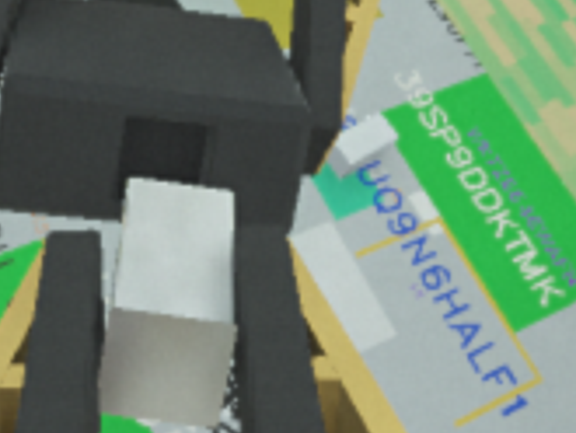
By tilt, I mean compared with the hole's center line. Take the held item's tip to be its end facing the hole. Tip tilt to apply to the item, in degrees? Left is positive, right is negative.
+6.5°

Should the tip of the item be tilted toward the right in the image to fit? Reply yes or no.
no

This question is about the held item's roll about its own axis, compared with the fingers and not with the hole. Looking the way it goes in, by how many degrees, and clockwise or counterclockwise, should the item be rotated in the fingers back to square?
It should be rotated 9.0° counterclockwise back to square.

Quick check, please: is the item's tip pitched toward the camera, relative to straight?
Yes

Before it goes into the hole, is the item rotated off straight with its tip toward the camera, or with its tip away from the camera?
It's rotated with its tip toward the camera.

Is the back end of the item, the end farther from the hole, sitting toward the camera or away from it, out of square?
Away from it

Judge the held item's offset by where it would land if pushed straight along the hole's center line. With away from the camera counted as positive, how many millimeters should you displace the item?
4.2 mm

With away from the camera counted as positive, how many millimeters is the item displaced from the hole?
-4.2 mm

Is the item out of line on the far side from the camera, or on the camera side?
On the camera side, 4.2 mm.
